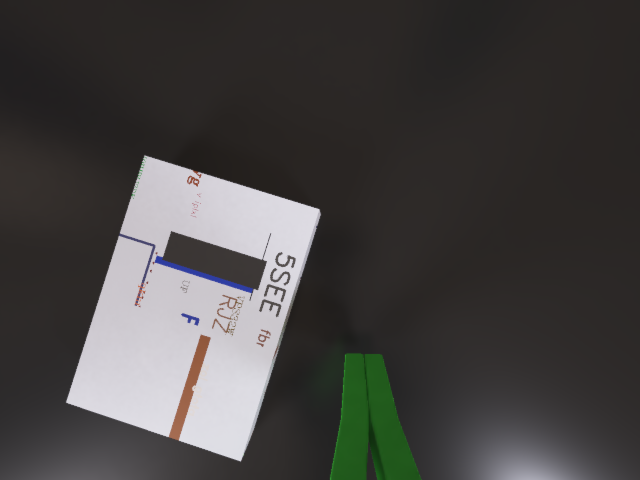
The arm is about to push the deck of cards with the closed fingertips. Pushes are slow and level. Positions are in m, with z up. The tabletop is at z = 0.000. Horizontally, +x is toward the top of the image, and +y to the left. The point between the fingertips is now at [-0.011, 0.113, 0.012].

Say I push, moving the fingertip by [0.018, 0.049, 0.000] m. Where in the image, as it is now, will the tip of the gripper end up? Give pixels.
[233, 315]

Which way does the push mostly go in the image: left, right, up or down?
left

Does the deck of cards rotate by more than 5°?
No.

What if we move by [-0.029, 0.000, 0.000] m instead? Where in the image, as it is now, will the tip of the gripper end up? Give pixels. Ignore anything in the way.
[363, 444]
